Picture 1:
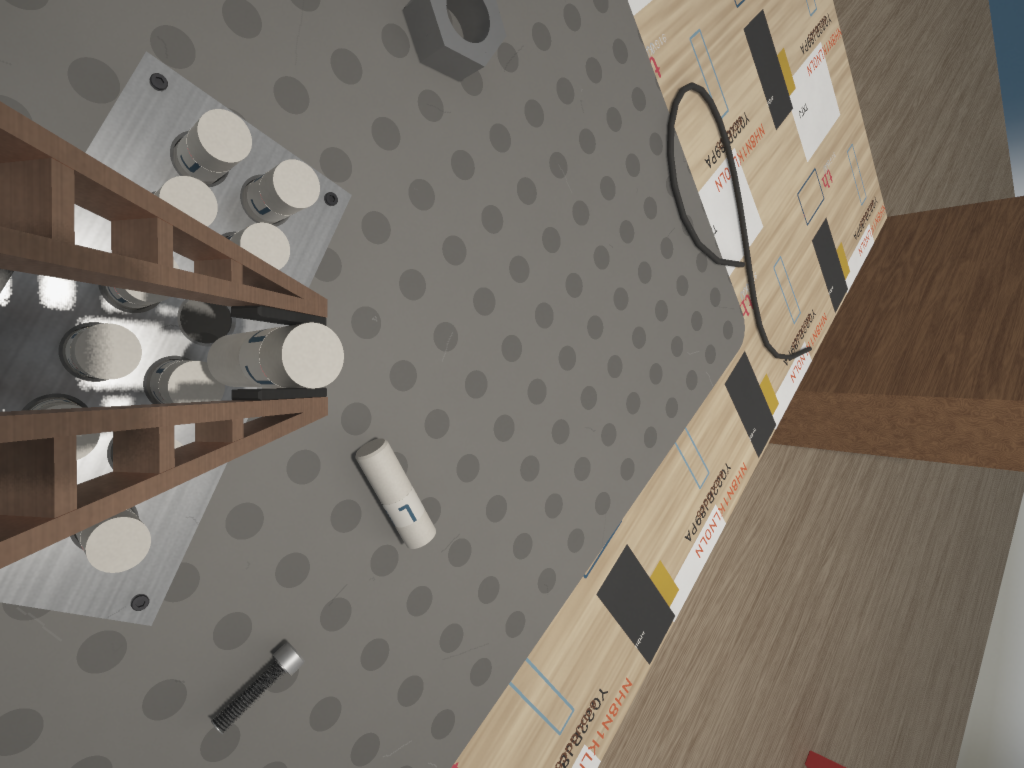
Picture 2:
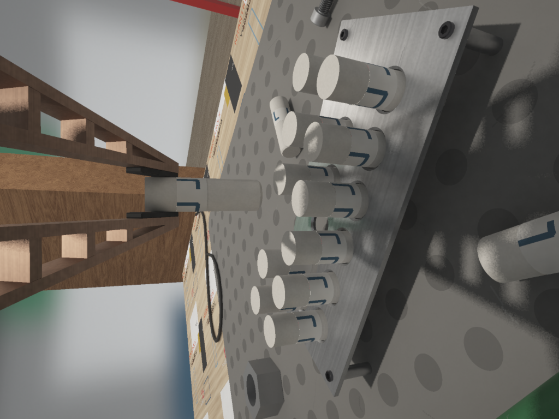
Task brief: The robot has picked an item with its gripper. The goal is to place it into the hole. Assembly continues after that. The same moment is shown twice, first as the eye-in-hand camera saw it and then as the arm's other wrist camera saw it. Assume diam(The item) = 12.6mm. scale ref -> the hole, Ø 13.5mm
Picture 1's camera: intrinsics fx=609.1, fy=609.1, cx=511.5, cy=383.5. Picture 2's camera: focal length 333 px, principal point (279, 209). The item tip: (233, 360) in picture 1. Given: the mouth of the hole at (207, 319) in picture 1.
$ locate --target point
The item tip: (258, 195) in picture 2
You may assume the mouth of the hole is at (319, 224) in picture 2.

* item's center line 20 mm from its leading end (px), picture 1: (266, 358)
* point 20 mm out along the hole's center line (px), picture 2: (277, 223)
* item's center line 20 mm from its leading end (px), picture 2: (208, 194)
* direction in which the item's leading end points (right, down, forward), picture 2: [0.94, -0.01, 0.35]
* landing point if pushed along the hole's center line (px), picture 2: (321, 198)
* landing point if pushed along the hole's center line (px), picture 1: (201, 360)
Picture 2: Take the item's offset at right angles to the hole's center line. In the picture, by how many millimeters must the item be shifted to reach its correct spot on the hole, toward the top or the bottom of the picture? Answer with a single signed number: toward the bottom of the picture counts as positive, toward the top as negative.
+11.5 mm
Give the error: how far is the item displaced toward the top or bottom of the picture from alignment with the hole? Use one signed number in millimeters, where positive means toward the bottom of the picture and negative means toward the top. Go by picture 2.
-11.5 mm
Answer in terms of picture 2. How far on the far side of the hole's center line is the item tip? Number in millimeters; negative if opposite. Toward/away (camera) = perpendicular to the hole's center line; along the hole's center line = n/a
-1.5
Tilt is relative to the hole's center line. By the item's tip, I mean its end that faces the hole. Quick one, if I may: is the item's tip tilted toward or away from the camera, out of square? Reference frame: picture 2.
Toward
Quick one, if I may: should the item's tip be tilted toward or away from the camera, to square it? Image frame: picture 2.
Away
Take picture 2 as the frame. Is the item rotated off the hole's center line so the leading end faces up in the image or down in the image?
up
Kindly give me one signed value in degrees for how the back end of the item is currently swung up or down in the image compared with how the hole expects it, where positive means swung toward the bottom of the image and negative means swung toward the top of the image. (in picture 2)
+2°
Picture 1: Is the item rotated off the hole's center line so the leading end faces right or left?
left
